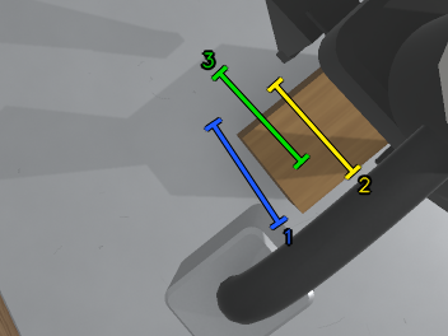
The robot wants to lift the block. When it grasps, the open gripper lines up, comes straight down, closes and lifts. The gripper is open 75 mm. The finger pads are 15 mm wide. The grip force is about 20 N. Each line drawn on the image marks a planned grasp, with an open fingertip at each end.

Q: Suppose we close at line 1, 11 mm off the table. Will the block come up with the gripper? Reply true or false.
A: false
